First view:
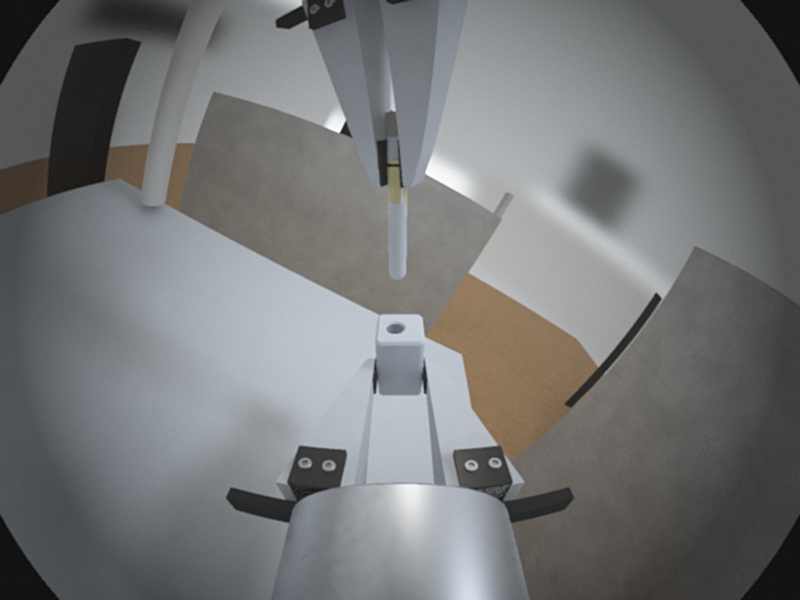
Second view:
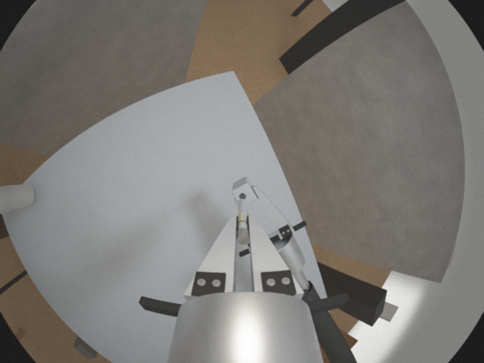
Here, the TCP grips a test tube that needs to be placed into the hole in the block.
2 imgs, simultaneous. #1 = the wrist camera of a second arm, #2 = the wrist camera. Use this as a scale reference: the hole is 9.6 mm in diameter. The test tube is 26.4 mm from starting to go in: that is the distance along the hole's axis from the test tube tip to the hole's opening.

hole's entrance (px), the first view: (395, 327)
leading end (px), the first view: (397, 278)
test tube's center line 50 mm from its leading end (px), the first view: (397, 177)
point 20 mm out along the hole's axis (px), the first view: (394, 294)
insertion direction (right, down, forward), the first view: [0.00, 0.87, 0.50]
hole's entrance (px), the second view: (242, 196)
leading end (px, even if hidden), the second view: (241, 200)
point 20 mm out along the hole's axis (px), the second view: (242, 202)
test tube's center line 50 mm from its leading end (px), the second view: (242, 221)
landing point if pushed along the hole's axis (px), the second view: (241, 193)
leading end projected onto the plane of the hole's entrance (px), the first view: (397, 322)

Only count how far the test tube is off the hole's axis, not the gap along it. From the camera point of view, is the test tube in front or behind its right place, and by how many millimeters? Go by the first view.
Behind, 5 mm

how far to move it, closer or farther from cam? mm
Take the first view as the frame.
closer, 5 mm

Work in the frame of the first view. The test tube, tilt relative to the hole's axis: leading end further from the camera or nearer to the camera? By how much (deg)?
further, 1°

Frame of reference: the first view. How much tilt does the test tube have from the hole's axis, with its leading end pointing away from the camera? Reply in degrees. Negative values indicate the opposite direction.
+1

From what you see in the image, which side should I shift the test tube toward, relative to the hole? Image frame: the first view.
The left

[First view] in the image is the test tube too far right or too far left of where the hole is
too far right

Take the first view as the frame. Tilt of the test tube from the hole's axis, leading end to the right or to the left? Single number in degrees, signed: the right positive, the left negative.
0

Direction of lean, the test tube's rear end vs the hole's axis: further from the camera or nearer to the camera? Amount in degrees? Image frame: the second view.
further, 1°
